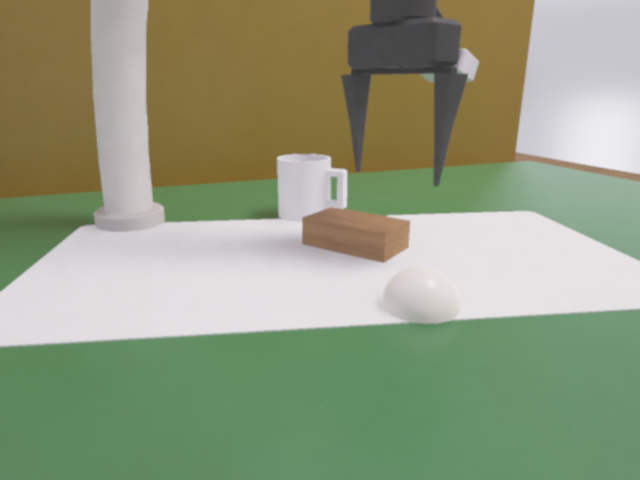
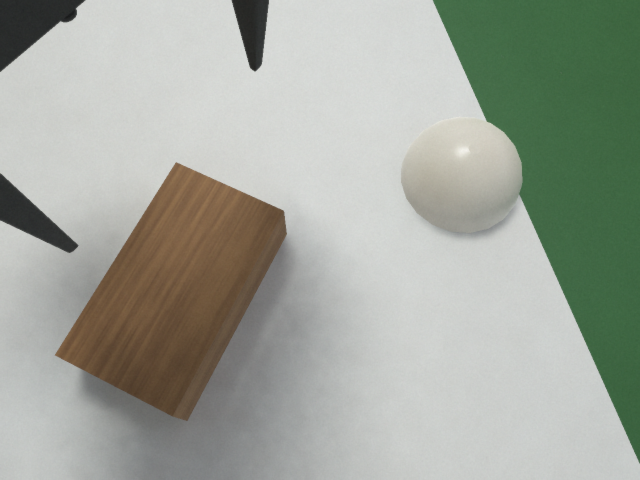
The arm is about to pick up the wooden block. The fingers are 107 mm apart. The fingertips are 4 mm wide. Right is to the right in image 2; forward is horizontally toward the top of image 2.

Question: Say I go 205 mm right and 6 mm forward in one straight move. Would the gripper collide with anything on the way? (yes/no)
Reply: no
